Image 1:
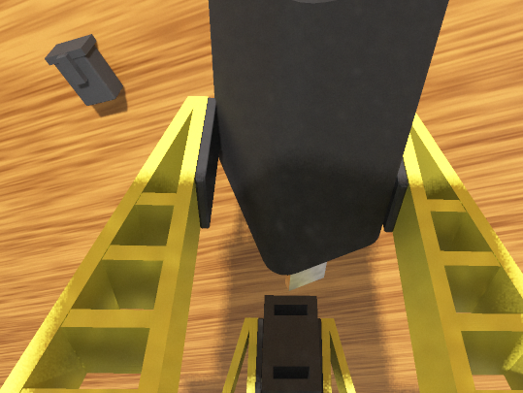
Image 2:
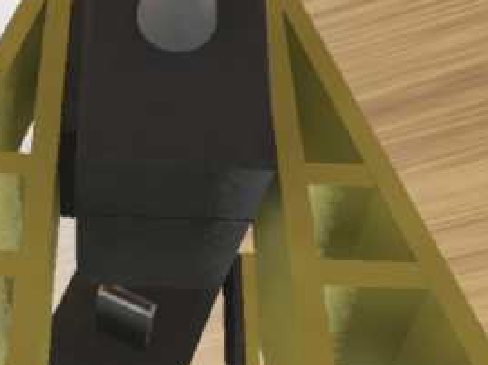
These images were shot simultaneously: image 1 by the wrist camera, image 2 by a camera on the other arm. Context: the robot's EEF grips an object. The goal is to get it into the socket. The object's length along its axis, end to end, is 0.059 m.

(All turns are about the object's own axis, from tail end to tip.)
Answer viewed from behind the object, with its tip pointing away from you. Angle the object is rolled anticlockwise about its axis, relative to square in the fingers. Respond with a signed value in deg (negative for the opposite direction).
23.0
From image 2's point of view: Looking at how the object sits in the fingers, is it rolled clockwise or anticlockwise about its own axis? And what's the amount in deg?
clockwise, 23.0°
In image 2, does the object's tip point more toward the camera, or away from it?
toward
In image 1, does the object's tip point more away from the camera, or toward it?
away
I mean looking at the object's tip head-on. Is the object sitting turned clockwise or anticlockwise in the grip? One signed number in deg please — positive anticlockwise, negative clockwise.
-23.0
